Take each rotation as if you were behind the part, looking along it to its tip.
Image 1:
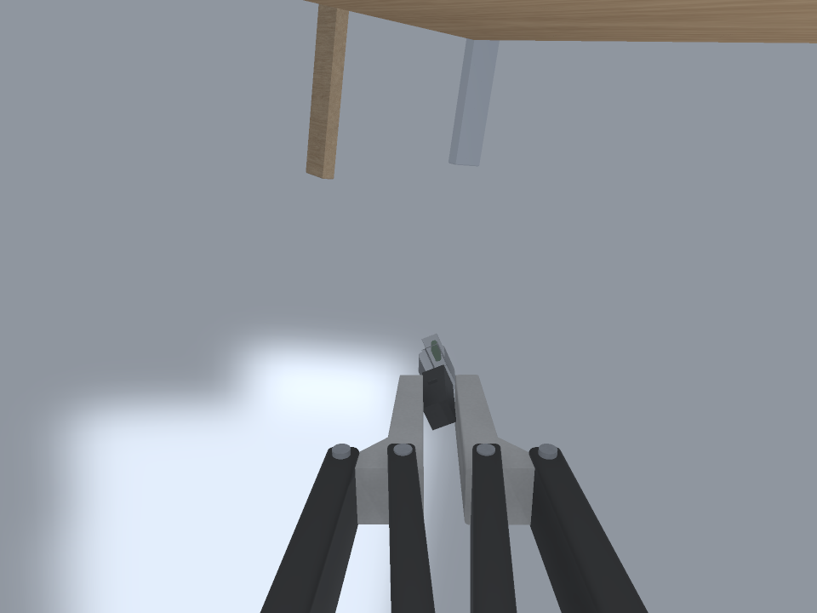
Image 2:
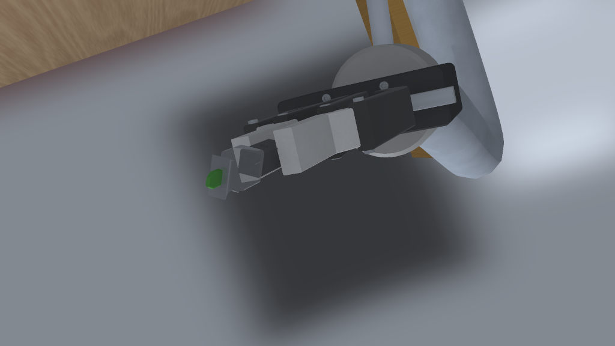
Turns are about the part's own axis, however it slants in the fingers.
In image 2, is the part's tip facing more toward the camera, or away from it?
Toward
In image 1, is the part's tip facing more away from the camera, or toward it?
Away
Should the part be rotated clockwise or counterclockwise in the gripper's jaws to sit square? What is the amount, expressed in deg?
Clockwise, 23°
